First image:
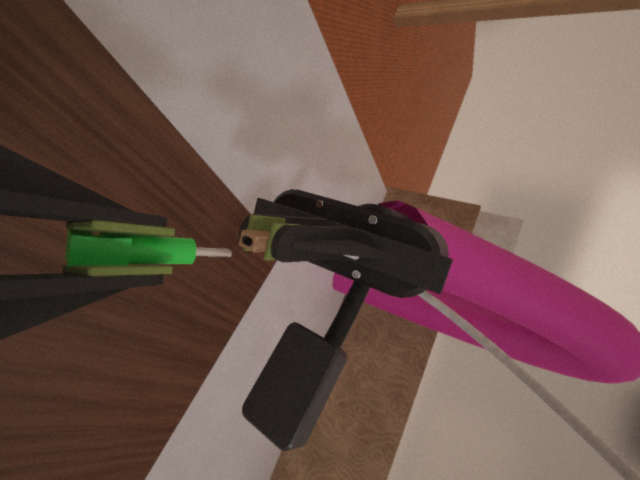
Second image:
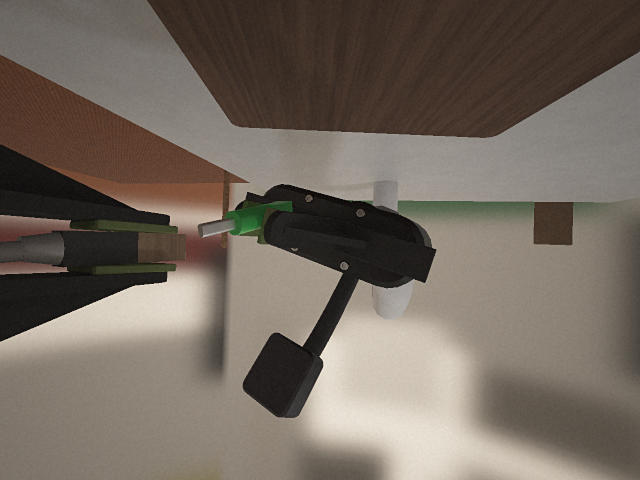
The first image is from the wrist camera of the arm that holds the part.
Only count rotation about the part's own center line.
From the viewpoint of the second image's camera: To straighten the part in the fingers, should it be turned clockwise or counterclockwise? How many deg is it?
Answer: clockwise, 14°
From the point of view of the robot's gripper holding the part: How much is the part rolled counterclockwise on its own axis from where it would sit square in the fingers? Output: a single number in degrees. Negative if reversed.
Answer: -14
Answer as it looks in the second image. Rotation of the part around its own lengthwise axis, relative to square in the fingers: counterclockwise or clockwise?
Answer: counterclockwise
